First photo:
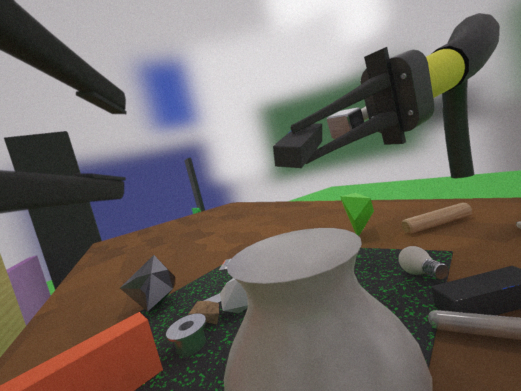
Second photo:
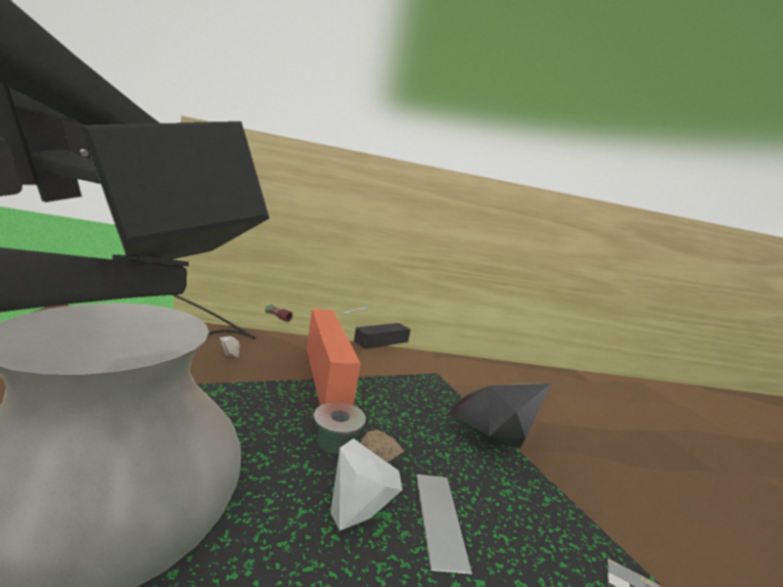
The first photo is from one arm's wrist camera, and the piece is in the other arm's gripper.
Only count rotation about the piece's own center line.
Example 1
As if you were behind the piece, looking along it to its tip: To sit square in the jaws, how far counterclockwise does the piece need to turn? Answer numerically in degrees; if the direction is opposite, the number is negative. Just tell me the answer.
-17

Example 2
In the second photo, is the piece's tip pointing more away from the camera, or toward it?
Away

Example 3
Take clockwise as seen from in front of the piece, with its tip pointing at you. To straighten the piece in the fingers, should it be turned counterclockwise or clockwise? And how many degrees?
Counterclockwise, 17°
